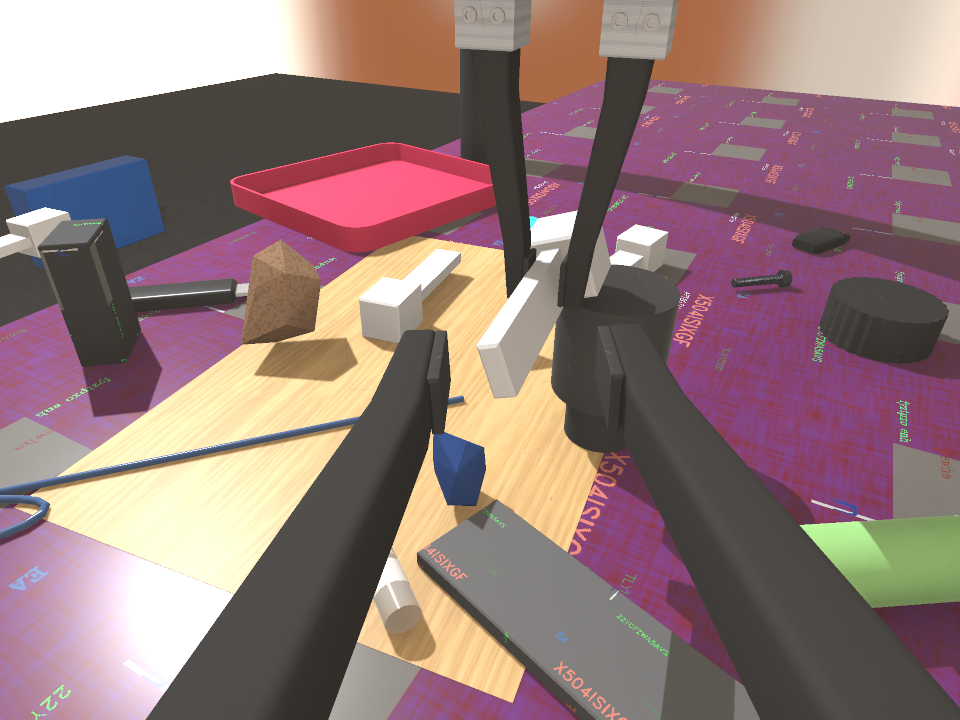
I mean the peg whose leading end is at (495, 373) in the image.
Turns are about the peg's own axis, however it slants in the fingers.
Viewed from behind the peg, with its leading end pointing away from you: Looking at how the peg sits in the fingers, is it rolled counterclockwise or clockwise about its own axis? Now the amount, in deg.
Clockwise, 19°

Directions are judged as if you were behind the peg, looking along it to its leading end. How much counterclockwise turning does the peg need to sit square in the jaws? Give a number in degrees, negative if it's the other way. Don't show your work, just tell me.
19
